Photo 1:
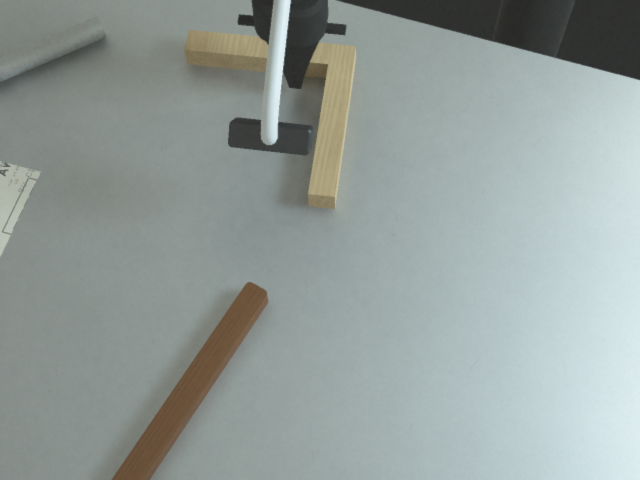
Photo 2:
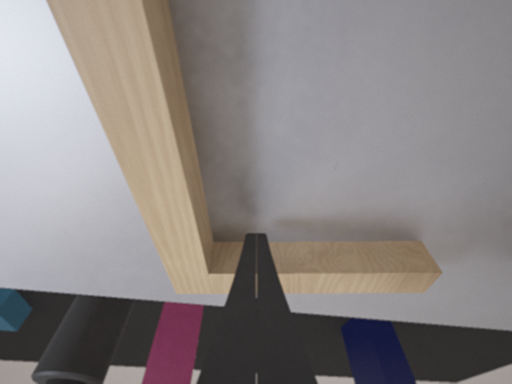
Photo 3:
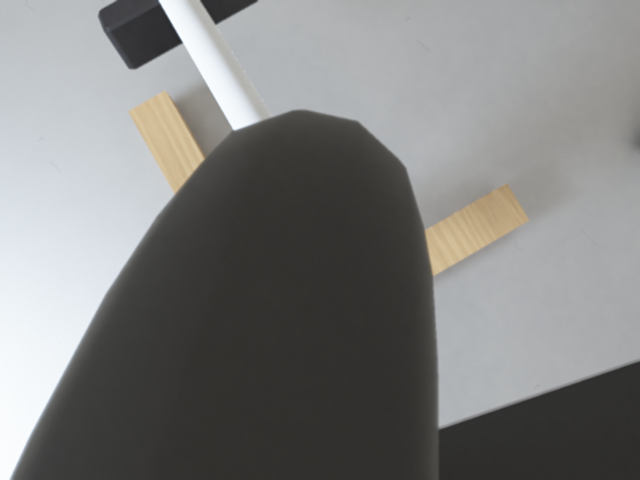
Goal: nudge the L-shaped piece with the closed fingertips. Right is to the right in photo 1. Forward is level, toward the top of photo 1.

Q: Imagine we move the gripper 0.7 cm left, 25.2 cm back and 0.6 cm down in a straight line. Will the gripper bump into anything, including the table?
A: No.
